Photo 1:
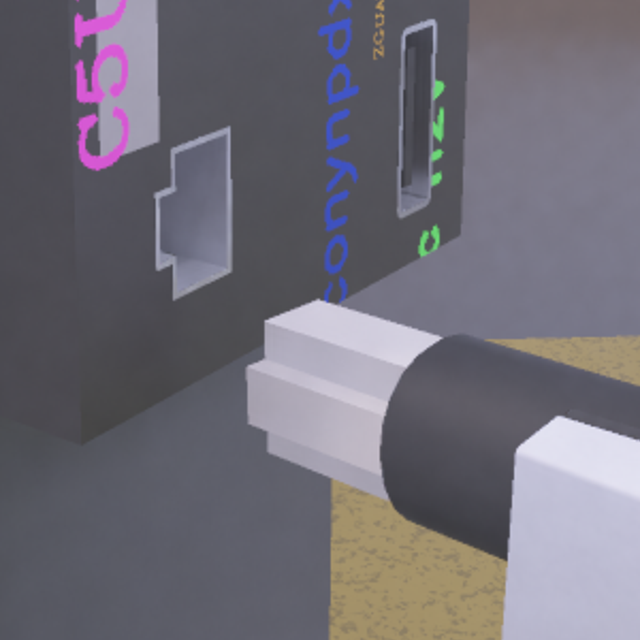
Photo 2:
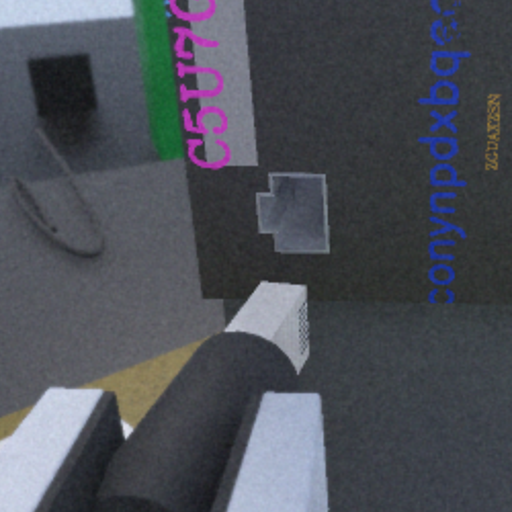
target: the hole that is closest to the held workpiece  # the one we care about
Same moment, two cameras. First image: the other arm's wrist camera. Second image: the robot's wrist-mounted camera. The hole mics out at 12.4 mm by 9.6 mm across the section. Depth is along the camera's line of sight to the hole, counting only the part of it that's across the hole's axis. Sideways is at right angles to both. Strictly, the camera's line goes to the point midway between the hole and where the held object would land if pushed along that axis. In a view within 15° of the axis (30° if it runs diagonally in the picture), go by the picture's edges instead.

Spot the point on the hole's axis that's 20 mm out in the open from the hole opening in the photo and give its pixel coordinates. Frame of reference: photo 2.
(272, 283)
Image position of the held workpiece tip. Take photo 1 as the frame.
(290, 374)
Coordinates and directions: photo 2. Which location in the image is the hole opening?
(299, 213)
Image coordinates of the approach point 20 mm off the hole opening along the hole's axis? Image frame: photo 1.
(407, 261)
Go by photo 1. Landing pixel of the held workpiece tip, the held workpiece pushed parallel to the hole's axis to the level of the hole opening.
(196, 346)
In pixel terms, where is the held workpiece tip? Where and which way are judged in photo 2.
(286, 317)
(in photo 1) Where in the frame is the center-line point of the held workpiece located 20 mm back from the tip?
(490, 445)
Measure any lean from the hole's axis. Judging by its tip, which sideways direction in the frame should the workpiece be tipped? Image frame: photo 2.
Left
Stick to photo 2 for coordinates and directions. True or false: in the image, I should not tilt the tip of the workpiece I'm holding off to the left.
False
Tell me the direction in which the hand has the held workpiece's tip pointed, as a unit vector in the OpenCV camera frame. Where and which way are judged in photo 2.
[0.16, -0.37, 0.91]
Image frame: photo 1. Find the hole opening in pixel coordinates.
(201, 212)
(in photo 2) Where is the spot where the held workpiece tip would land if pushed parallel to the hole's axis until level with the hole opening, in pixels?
(298, 282)
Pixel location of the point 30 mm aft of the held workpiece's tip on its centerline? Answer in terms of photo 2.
(197, 454)
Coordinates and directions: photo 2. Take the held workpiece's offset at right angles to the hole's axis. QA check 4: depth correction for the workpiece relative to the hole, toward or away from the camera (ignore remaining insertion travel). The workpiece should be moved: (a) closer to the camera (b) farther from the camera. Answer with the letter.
a
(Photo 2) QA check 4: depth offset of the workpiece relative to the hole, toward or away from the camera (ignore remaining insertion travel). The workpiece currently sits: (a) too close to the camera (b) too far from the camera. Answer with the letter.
b
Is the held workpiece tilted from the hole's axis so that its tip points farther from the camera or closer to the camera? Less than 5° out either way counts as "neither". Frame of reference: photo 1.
farther
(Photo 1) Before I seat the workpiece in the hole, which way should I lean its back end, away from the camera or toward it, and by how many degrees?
Away from the camera, by 8.6 degrees.
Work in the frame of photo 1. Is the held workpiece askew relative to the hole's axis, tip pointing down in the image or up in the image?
up
